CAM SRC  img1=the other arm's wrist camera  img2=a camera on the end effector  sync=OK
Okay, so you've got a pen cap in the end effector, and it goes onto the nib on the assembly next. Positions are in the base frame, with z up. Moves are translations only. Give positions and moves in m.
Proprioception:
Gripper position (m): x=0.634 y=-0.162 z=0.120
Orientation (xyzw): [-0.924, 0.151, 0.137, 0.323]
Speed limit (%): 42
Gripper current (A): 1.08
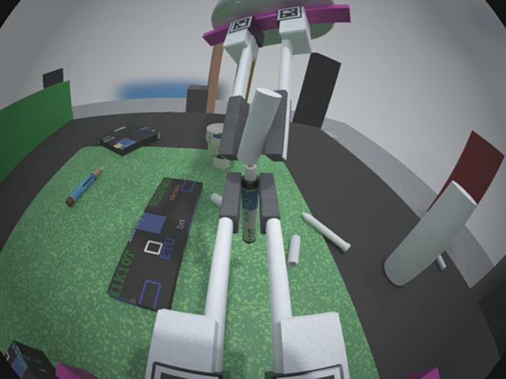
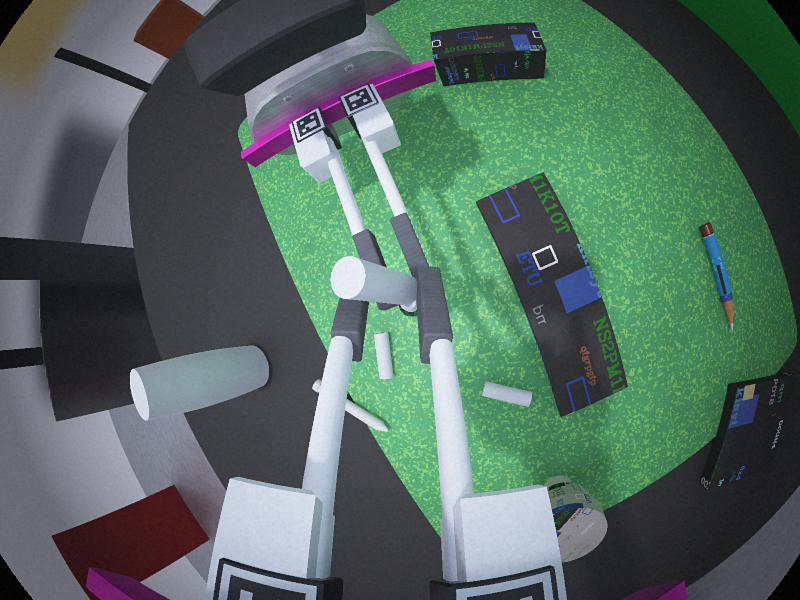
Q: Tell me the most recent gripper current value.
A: 1.08 A
